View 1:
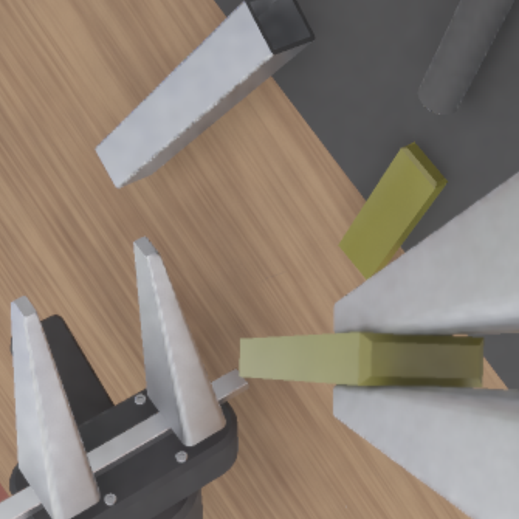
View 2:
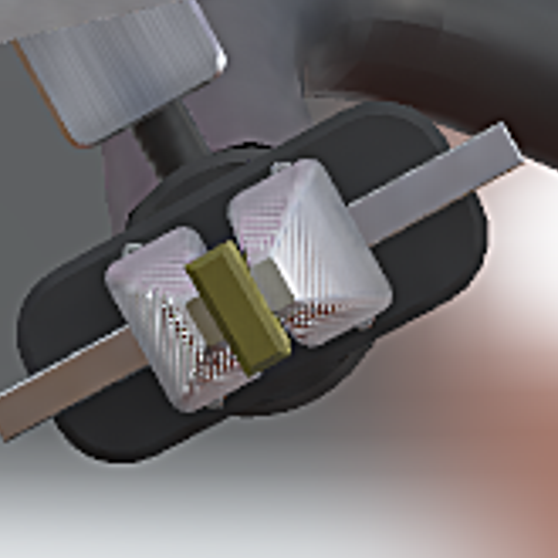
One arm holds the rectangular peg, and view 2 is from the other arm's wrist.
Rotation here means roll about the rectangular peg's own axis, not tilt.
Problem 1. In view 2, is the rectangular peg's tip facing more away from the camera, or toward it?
Toward
